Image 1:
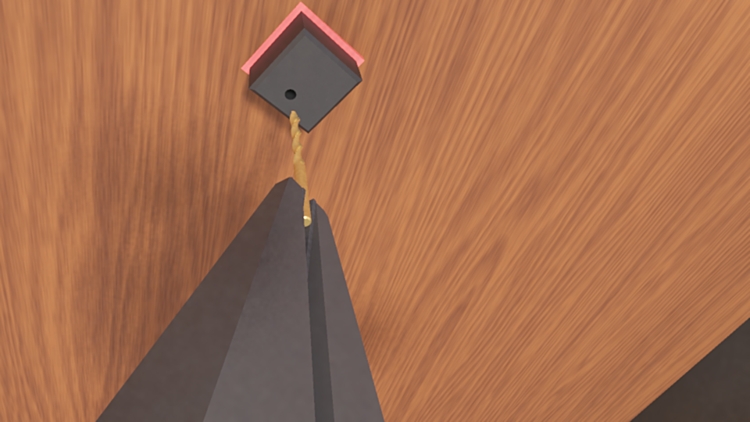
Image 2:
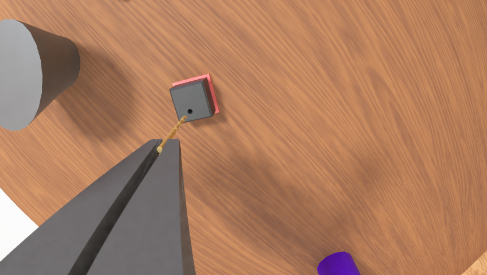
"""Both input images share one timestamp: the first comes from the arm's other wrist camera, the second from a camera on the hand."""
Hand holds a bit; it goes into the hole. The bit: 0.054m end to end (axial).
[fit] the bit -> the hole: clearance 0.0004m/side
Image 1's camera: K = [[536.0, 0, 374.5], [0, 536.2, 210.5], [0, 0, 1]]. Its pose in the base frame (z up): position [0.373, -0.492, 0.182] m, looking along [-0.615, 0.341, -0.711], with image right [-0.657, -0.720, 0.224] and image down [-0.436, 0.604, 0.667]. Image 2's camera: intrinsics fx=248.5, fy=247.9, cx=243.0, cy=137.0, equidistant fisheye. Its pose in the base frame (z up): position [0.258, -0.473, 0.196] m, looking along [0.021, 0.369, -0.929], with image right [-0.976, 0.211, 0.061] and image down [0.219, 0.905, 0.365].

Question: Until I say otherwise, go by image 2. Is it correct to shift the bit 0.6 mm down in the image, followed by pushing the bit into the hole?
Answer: Yes. It's already straight, so go ahead.

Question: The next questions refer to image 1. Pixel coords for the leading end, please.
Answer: [294, 114]

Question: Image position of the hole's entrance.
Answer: [290, 94]

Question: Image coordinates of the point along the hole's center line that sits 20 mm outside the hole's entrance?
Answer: [293, 123]

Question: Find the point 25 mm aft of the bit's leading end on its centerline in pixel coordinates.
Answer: [298, 157]

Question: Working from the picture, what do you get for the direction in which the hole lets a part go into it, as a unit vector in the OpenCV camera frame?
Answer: [-0.16, -0.62, 0.76]

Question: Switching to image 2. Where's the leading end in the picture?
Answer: [185, 116]

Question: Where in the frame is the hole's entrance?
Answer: [190, 111]

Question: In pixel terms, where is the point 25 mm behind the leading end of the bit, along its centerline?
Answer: [175, 129]

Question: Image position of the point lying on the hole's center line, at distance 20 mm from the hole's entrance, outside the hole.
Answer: [183, 120]

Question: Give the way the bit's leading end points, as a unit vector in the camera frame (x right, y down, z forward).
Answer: [0.03, -0.38, 0.92]

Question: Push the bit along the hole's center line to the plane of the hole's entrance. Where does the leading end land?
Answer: [190, 110]

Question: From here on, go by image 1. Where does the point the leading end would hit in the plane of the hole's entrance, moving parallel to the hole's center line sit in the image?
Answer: [292, 94]
